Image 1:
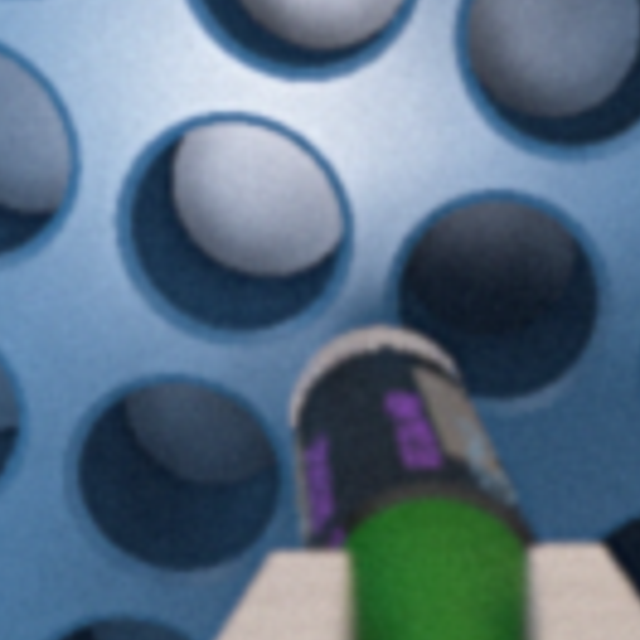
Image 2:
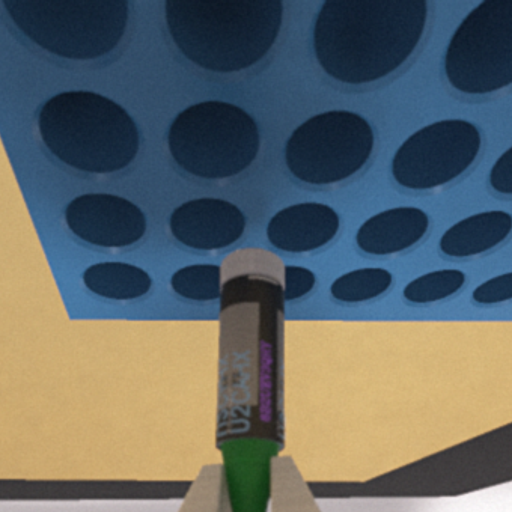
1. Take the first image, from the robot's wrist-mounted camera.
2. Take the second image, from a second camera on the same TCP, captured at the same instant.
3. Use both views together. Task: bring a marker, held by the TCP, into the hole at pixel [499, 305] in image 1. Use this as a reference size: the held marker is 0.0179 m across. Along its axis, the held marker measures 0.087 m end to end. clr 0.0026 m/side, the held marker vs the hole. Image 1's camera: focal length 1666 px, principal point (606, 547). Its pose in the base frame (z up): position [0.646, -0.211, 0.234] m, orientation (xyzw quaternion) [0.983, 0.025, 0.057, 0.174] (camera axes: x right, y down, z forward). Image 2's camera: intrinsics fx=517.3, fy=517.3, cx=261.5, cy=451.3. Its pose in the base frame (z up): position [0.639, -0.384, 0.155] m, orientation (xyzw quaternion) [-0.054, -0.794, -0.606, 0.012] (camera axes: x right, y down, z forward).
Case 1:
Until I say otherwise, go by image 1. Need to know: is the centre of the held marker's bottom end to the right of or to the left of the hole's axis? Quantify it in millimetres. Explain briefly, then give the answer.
Leading end at (379, 411), hole at (499, 305)
Gap along the axis ≈ 19.8 mm
Pushed straight in, it lands at (383, 364)
Its miss has a component of 117.7 px left
Scale that way ≈ 8.81 px/mm
Offset = 117.7 / 8.81 = 13.4 mm
Answer: Left, 13.4 mm

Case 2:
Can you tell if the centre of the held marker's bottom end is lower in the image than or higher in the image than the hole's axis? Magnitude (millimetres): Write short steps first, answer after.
Leading end at (379, 411), hole at (499, 305)
Gap along the axis ≈ 19.8 mm
Pushed straight in, it lands at (383, 364)
Its miss has a component of 56.7 px toward the bottom of the picture
Scale that way ≈ 8.62 px/mm
Offset = 56.7 / 8.62 = 6.6 mm
Answer: Lower, 6.6 mm

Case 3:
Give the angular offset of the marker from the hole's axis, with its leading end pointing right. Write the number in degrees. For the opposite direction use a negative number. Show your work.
Leading end at (379, 411)
50 mm back along its center line: (426, 583)
If it were straight, that would be at (363, 589)
The difference has a component of 63.6 px right
At about 13.35 px/mm, that's 63.6 / 13.35 = 4.8 mm
Its tail end leans asin(4.8 / 50) = 6° that way, so its leading end points left
Answer: -6
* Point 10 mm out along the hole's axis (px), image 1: (503, 324)
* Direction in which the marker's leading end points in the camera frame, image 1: [-0.20, -0.34, 0.92]
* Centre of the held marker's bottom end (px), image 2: (252, 265)
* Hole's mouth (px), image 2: (208, 229)
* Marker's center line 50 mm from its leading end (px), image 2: (250, 435)
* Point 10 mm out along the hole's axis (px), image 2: (210, 257)
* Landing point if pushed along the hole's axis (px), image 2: (247, 206)
